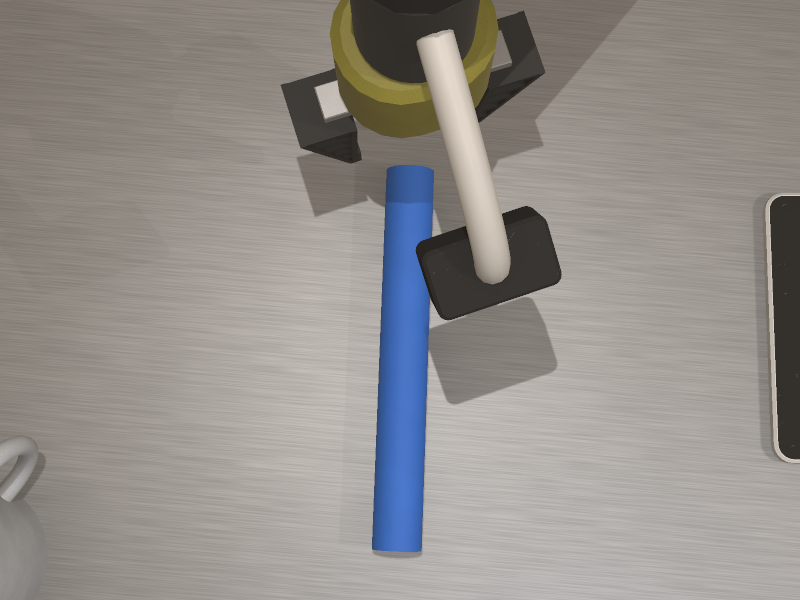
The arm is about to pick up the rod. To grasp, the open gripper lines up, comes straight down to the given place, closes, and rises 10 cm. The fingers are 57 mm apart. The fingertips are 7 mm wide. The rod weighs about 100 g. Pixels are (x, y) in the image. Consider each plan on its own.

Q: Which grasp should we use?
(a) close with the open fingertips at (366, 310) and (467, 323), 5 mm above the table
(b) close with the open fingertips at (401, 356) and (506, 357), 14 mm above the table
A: (a)

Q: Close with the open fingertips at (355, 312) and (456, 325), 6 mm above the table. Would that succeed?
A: Yes

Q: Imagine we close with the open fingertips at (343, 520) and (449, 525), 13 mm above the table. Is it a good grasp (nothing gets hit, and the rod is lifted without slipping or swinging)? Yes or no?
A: Yes

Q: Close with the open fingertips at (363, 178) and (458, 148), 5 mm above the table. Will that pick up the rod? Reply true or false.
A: false

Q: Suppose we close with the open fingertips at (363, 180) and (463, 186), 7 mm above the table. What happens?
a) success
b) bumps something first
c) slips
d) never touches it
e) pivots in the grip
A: a

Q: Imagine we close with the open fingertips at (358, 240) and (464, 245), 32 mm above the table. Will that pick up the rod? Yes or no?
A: No

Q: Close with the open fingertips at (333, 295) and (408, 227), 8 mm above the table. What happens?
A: A finger hits the rod on the way in.

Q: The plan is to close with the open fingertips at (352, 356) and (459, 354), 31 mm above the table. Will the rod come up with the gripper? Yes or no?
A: No

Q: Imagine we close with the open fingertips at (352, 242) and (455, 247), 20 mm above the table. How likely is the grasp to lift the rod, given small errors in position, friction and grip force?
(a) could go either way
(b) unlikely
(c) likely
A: a
